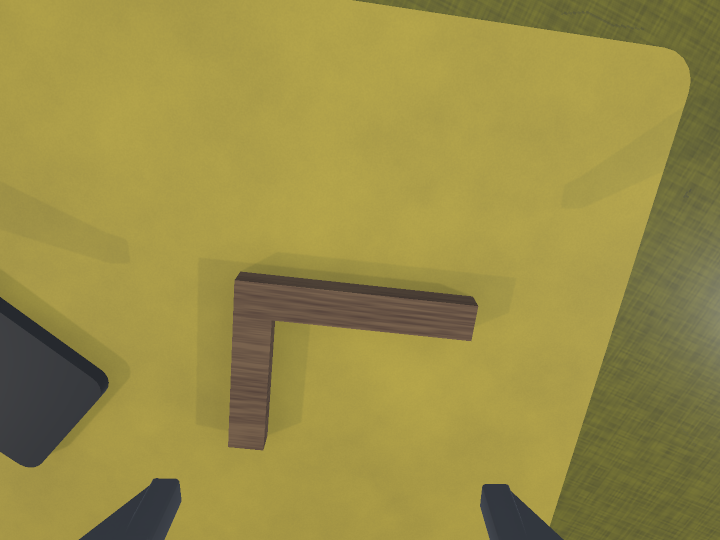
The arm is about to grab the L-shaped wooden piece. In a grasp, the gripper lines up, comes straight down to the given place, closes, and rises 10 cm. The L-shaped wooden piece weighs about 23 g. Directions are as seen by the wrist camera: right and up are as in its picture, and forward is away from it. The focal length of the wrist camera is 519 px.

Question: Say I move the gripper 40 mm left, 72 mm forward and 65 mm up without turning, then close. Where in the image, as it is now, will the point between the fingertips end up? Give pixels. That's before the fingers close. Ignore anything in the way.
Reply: (253, 283)

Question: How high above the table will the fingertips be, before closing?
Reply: 4 mm

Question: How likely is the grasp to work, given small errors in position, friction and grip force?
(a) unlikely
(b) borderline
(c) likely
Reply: a
